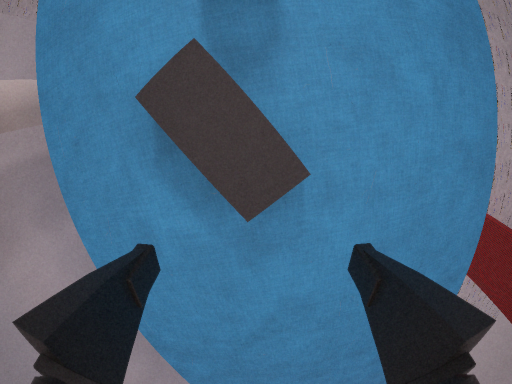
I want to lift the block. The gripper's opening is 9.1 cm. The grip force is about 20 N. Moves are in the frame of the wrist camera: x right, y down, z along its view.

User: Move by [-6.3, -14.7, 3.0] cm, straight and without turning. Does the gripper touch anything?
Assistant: No.
